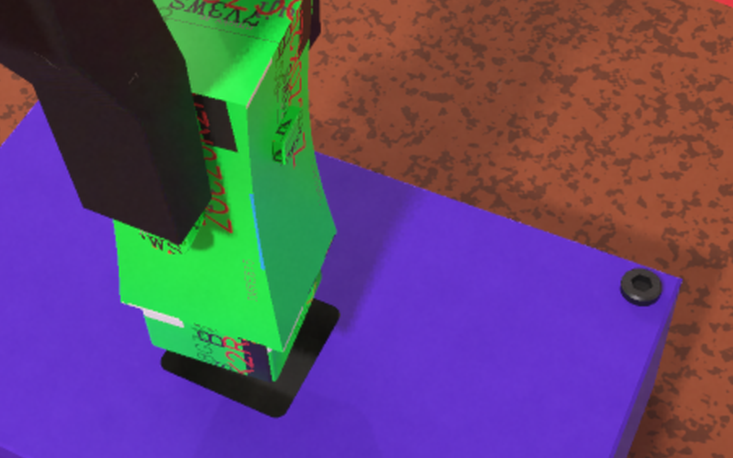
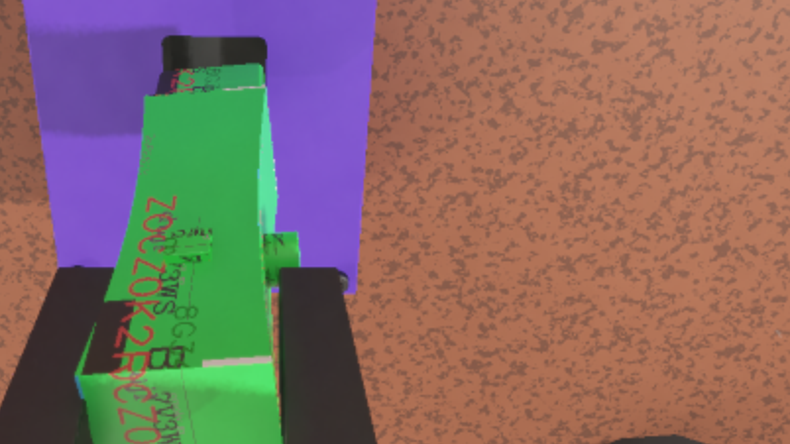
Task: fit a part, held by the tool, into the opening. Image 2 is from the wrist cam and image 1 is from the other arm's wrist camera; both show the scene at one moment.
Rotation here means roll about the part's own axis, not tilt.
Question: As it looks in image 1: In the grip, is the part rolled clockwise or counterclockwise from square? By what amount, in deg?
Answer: counterclockwise, 5.5°
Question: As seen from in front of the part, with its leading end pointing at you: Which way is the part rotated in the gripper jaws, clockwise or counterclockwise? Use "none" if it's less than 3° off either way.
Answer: clockwise
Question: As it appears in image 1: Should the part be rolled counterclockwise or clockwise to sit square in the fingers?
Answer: clockwise
